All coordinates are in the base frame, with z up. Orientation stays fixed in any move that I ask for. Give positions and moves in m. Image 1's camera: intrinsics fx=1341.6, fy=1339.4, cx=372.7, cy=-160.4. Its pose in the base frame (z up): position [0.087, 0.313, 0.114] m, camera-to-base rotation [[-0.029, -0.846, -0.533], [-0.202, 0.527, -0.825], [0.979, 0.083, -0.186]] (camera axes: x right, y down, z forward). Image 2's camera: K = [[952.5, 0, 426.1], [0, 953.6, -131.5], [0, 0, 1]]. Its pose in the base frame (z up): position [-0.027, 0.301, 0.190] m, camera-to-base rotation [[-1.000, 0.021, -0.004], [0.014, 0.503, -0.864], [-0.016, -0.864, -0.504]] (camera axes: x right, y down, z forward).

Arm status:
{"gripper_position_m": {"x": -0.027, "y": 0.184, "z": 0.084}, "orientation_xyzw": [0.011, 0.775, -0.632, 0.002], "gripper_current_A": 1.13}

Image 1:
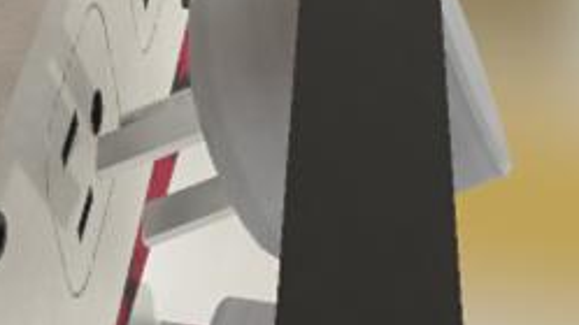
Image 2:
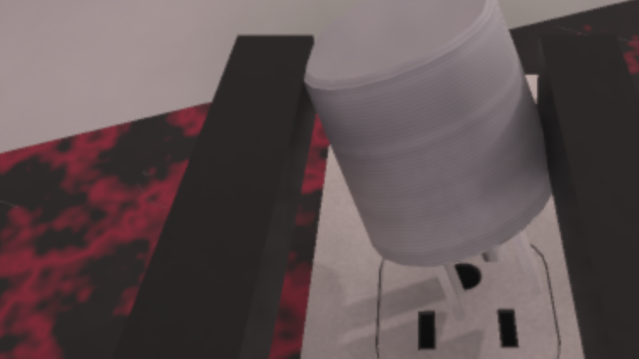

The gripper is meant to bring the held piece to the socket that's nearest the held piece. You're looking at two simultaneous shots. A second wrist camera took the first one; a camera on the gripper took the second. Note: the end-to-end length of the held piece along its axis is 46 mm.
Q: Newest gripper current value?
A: 1.13 A
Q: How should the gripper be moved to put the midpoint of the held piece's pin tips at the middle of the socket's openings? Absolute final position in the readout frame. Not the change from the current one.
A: {"x": -0.022, "y": 0.187, "z": 0.081}
